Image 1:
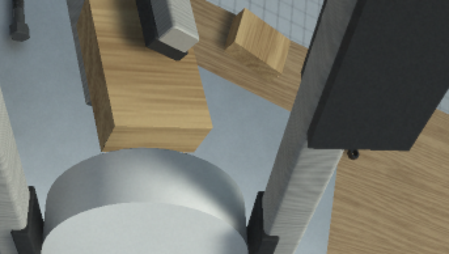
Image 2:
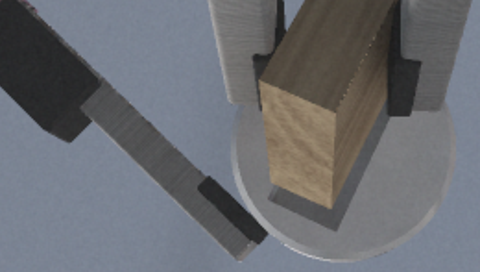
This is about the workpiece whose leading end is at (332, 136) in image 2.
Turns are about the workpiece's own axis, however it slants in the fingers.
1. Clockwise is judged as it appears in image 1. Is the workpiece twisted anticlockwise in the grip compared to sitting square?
yes

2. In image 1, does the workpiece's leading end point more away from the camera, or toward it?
toward

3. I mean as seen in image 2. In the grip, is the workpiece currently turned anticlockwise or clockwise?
clockwise
